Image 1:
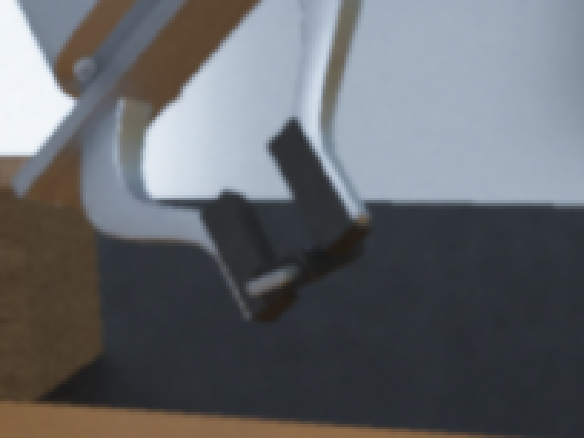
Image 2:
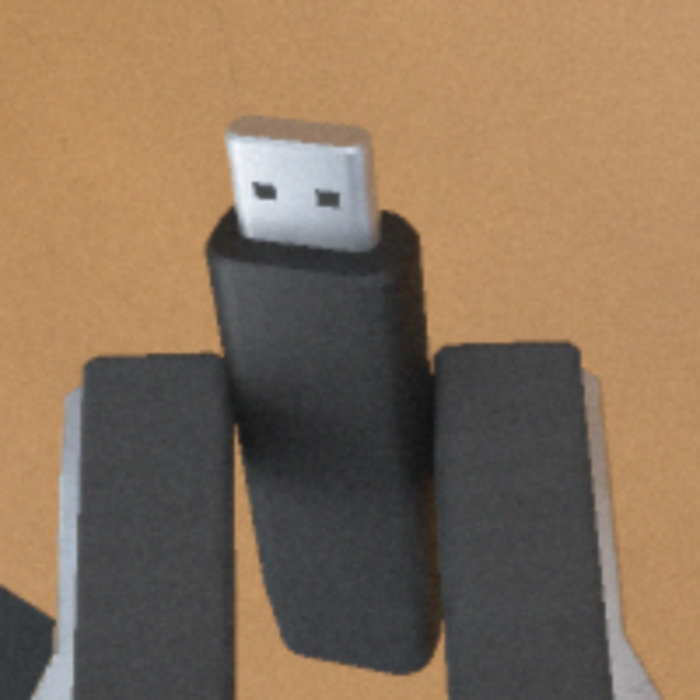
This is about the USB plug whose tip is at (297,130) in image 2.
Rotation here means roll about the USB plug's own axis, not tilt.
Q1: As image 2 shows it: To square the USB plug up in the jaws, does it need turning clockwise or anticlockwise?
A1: Anticlockwise
